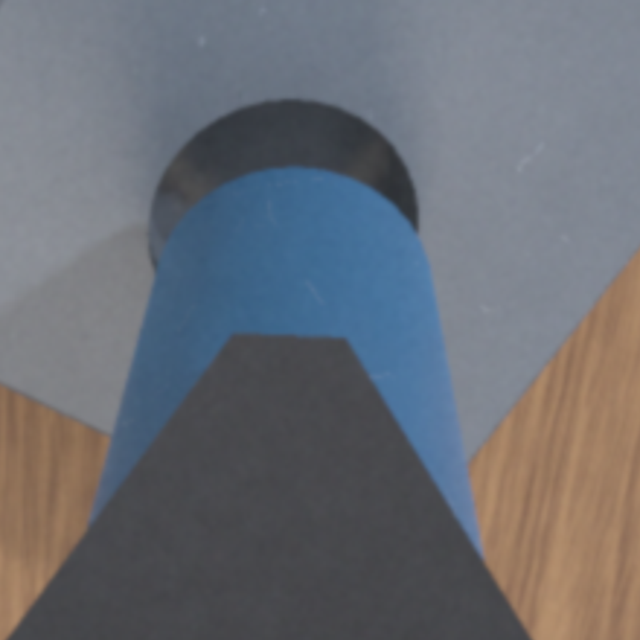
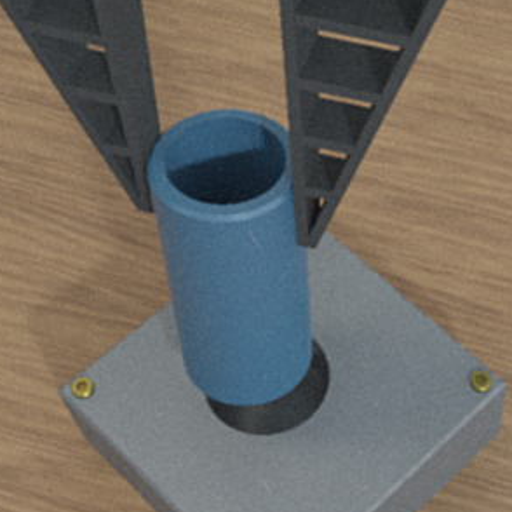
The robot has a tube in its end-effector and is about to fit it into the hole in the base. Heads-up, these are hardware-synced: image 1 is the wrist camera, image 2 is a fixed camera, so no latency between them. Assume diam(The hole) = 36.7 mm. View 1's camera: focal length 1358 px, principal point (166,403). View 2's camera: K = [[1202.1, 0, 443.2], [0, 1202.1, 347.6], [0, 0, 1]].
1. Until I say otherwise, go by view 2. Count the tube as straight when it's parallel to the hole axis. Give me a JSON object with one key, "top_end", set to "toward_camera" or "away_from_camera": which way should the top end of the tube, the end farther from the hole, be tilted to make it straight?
{"top_end": "toward_camera"}

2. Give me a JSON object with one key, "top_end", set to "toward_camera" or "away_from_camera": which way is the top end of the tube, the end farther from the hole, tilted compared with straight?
{"top_end": "away_from_camera"}

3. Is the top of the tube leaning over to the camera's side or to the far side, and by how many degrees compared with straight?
To the far side, 7 degrees.

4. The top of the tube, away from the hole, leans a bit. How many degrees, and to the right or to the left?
4° to the right

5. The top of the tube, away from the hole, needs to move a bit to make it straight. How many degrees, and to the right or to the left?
4° to the left

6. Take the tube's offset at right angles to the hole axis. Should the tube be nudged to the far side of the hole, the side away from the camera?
No

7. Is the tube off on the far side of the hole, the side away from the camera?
Yes

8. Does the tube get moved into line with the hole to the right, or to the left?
right

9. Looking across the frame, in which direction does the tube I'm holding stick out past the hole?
To the left.
